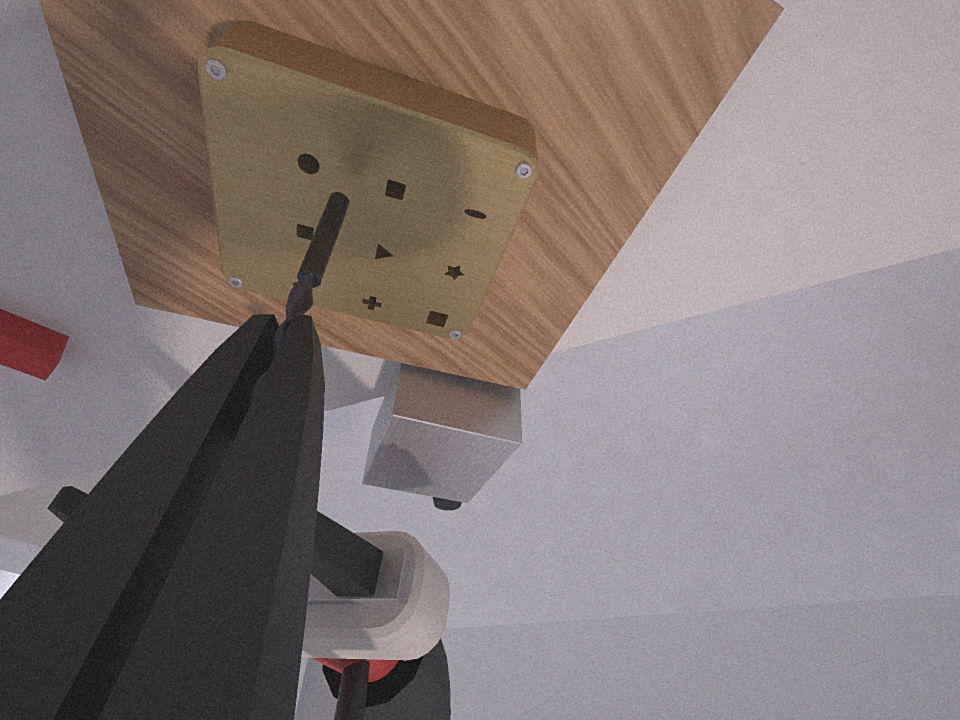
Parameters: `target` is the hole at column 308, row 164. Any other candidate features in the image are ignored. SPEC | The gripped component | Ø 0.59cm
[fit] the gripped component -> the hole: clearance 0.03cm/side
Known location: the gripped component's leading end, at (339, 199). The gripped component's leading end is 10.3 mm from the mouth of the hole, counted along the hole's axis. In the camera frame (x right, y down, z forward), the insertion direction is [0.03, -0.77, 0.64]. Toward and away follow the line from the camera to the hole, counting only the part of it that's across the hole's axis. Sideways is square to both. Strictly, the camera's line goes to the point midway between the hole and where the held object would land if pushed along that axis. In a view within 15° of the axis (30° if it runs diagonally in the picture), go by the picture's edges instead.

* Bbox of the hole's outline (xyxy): [297, 153, 319, 174]
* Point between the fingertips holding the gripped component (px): (289, 325)
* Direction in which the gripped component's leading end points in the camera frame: [0.03, -0.77, 0.64]
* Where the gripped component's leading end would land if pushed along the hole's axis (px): (346, 181)
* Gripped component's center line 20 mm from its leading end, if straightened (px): (323, 241)
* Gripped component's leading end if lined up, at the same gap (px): (299, 182)
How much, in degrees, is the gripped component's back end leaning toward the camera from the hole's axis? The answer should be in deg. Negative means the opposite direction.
0
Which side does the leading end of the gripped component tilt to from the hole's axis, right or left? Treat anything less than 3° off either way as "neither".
neither
